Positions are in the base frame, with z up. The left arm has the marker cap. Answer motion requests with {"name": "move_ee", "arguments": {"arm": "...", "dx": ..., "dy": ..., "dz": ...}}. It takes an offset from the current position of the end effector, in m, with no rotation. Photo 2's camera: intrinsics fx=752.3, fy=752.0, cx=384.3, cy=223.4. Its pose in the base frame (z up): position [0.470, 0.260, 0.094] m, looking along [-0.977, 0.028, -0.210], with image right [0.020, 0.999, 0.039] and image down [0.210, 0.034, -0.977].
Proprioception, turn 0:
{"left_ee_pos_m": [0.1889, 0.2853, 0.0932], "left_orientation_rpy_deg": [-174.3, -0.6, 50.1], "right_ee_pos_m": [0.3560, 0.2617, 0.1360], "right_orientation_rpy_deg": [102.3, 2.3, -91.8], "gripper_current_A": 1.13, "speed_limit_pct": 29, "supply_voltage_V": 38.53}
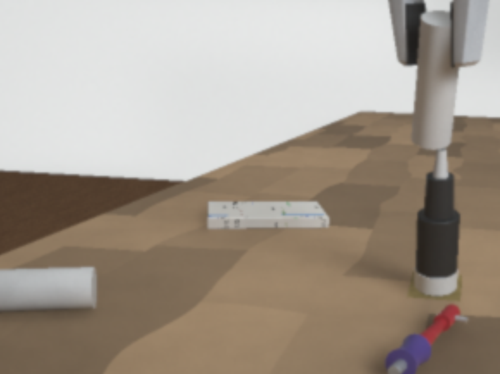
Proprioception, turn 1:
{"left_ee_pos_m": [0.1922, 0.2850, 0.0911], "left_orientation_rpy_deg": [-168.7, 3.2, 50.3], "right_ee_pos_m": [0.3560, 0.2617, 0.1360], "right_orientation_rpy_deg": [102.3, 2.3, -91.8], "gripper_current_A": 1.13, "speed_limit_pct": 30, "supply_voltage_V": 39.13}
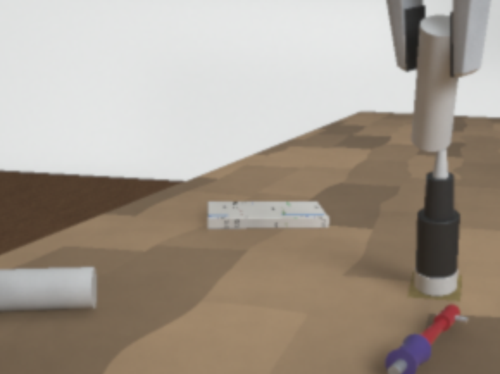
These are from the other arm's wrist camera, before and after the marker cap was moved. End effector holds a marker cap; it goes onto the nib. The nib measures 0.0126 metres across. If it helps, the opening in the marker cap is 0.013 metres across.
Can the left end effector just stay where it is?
{"name": "move_ee", "arguments": {"arm": "left", "dx": 0.0000, "dy": 0.0000, "dz": 0.0000}}
